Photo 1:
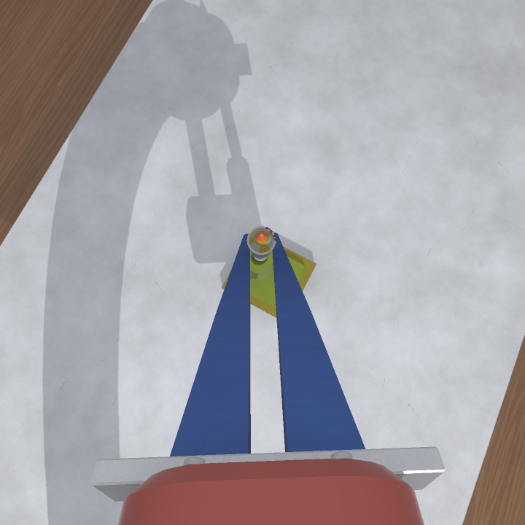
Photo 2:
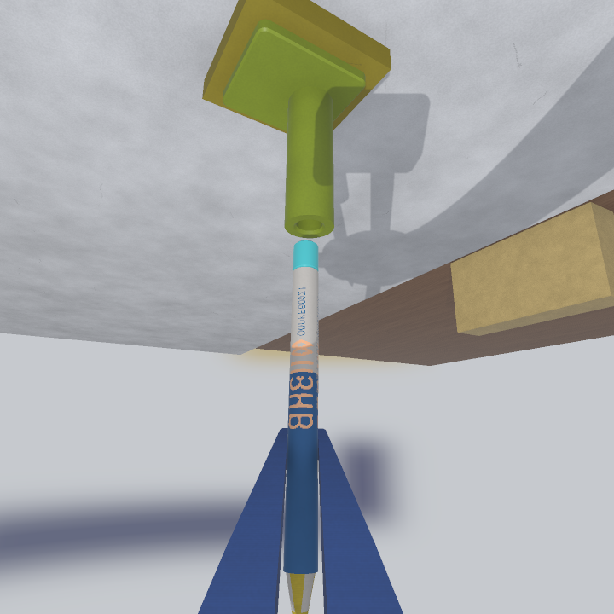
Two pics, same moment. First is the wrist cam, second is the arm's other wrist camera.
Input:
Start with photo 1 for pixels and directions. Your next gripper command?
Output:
Swing the gripped pen's tail end 9° up in the image, pivoting on its leading end. Shift the gripped pen 1 mm left. Then slide it straight in.
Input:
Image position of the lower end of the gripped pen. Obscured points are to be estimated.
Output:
[260, 253]
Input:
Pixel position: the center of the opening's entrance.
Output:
[258, 255]
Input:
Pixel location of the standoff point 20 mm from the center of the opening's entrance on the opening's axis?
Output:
[258, 250]
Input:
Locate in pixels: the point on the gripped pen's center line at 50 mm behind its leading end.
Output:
[260, 249]
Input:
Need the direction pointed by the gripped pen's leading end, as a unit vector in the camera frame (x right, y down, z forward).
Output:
[-0.01, 0.03, 1.00]
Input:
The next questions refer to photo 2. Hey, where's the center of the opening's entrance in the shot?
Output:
[309, 227]
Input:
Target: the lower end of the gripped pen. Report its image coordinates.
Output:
[306, 245]
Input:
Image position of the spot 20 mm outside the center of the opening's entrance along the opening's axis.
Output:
[308, 269]
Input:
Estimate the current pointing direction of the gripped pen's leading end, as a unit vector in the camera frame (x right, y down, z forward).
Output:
[0.01, -0.90, 0.43]
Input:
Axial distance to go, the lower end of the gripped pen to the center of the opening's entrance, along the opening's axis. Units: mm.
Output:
9 mm
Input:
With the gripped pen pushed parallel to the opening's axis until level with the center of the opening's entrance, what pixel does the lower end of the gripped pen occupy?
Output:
[306, 227]
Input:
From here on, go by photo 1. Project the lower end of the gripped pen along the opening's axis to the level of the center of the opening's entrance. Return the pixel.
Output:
[260, 255]
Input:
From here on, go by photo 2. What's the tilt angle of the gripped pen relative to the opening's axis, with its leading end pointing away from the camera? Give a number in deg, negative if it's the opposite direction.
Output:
9
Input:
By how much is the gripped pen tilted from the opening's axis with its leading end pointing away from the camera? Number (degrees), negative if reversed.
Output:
9
